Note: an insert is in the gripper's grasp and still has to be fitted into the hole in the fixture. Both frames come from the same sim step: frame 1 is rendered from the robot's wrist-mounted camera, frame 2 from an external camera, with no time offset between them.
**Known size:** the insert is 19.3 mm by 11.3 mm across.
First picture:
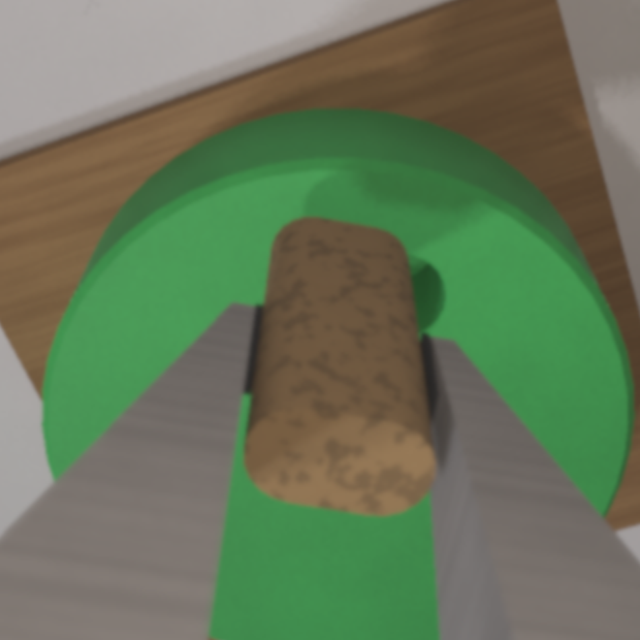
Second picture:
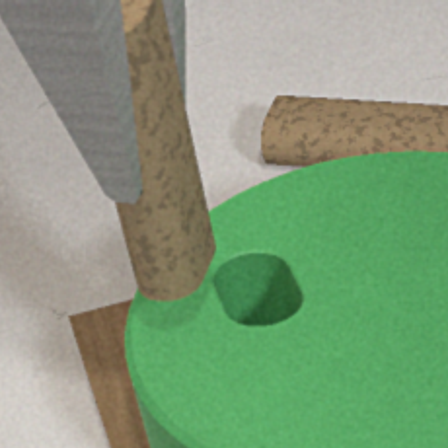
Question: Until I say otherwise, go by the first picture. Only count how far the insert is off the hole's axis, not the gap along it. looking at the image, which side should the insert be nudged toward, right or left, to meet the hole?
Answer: right
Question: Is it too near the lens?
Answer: Yes
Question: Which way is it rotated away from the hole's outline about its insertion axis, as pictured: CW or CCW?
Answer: CW
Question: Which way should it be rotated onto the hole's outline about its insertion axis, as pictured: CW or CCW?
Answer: CCW
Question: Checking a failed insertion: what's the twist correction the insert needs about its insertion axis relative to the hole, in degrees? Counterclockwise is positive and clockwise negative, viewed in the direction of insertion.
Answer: 30°
